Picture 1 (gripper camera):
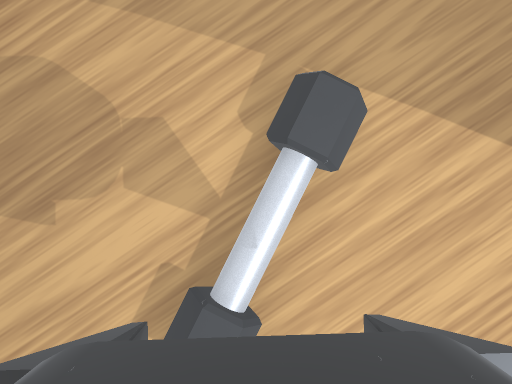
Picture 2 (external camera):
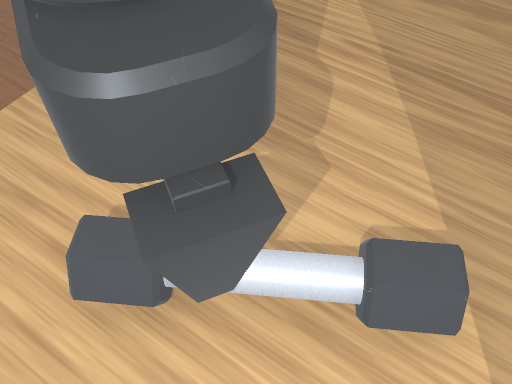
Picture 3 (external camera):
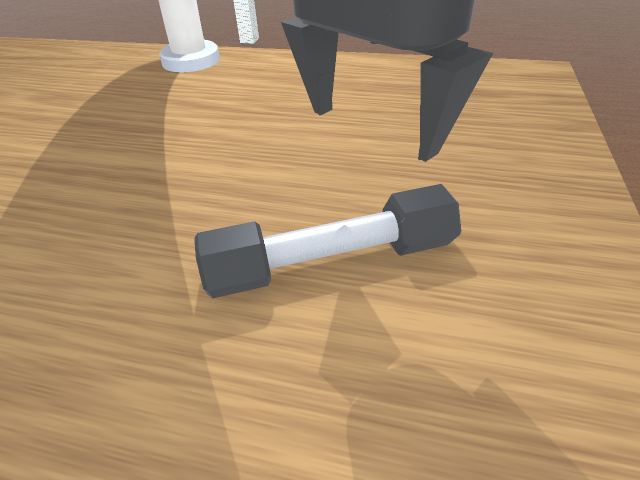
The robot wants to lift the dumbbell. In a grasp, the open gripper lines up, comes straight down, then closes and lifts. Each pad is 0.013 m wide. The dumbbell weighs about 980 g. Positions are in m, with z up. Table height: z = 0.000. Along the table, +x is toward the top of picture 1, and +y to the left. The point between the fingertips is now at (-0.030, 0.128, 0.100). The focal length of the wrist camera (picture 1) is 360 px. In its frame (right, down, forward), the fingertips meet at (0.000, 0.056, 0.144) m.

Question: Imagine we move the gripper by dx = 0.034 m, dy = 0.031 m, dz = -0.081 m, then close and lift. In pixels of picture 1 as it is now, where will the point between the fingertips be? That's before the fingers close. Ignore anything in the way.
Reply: (205, 229)

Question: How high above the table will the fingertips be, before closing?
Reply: 0.019 m

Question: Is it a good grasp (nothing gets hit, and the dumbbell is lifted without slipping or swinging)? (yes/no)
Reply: no
